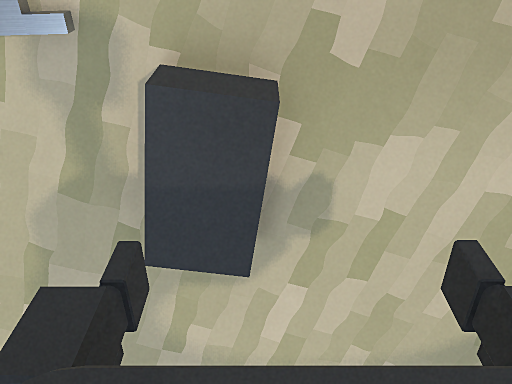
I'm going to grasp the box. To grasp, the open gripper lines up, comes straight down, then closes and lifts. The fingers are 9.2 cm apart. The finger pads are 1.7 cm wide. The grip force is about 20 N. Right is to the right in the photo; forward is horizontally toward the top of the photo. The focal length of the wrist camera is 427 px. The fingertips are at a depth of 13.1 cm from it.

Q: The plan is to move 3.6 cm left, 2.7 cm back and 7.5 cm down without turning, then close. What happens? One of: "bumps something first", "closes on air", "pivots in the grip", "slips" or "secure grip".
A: secure grip

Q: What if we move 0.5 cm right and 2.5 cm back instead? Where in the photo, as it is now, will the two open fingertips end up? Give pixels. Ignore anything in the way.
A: (171, 322) and (445, 321)

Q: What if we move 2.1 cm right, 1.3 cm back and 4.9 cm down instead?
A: (226, 213) and (446, 212)
